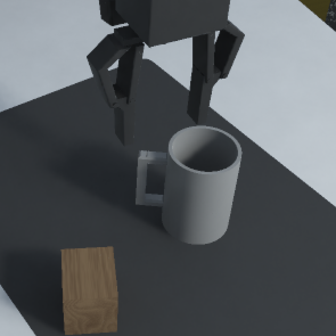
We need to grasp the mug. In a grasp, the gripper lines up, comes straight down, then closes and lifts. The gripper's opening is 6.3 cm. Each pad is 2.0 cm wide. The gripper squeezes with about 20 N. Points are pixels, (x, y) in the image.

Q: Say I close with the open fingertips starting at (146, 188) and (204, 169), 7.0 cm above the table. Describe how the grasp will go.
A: It's held firmly, and lifts cleanly.
